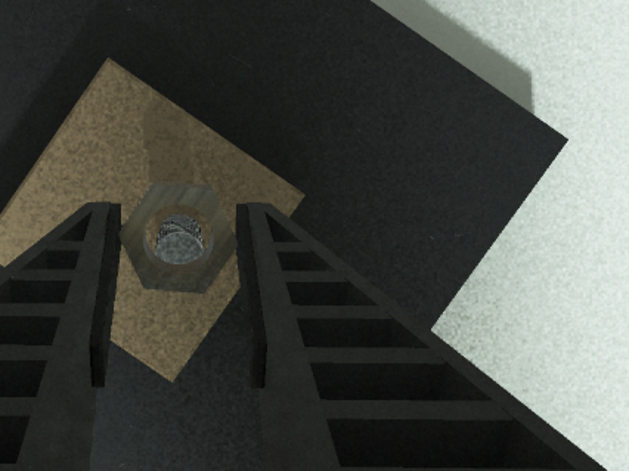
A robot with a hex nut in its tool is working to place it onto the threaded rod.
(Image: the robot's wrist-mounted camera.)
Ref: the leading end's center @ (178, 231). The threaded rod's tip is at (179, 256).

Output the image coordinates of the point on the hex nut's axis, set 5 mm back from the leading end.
(178, 237)
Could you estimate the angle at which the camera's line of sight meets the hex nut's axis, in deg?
8
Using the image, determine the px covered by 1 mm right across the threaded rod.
6.5
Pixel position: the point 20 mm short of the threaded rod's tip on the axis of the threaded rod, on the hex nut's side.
(179, 283)
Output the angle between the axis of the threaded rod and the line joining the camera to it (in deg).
10
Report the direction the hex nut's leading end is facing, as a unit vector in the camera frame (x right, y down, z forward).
[0.02, -0.05, 1.00]
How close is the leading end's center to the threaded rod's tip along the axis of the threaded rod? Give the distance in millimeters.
Unclear when looking along the axis: probably 14 to 27 mm. A side view would help.
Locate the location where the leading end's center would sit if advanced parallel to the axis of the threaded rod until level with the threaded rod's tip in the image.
(178, 213)
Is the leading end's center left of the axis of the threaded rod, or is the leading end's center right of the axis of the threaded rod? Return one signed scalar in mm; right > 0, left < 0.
0
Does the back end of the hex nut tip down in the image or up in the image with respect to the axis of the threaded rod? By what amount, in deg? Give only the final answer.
0°
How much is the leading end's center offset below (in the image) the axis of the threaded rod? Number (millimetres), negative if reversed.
-7
